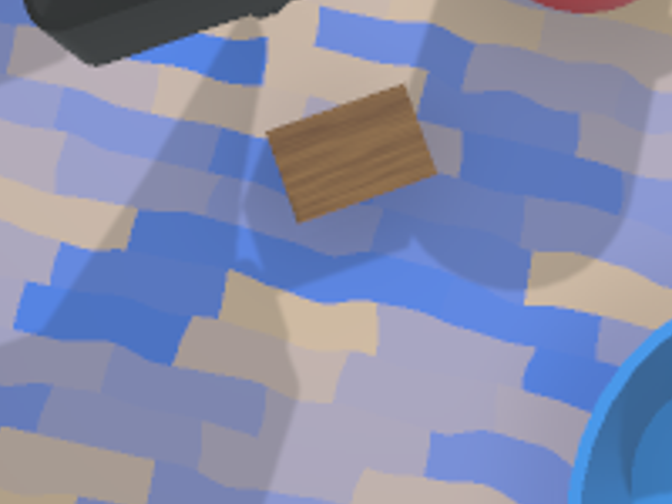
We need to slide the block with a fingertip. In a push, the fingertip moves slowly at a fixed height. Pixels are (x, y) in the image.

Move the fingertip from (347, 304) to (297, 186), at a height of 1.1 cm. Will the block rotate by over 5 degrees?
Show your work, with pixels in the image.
In the image, it goes mostly up.
The center of mass is at (349, 154).
The push's line passes left of the center of mass.
Pushing up, left of the center of mass, turns it clockwise.
Answer: Yes
